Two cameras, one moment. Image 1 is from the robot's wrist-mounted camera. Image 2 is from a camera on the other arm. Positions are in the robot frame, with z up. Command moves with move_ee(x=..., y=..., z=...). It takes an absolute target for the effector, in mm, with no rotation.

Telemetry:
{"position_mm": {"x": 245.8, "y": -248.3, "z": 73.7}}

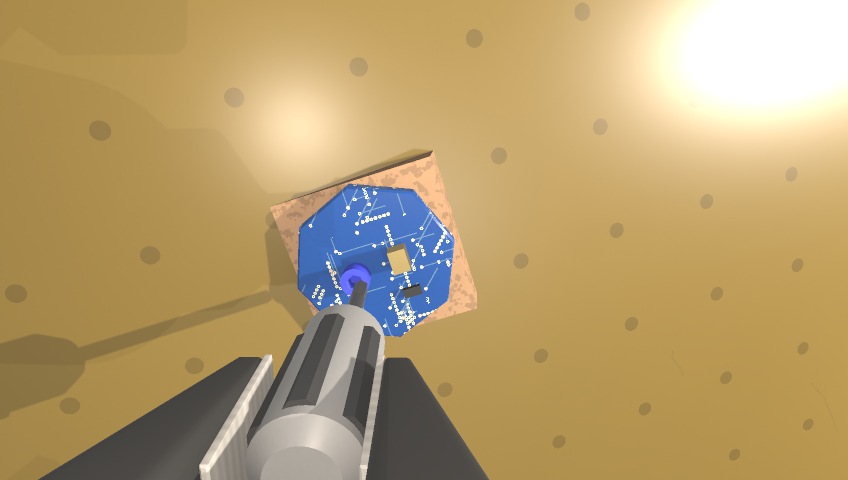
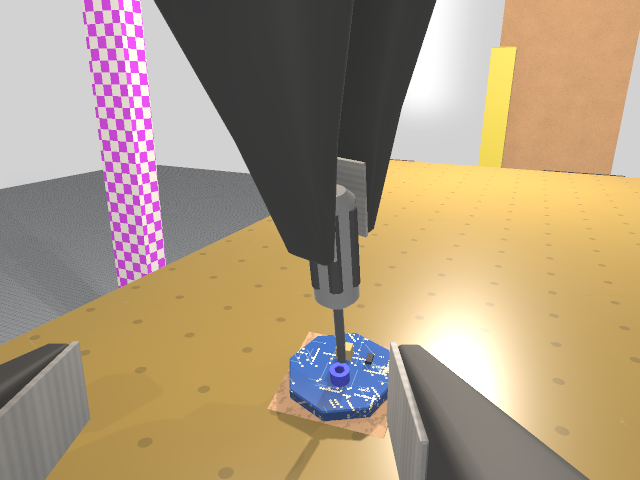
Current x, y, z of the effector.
{"x": 245.8, "y": -248.3, "z": 73.7}
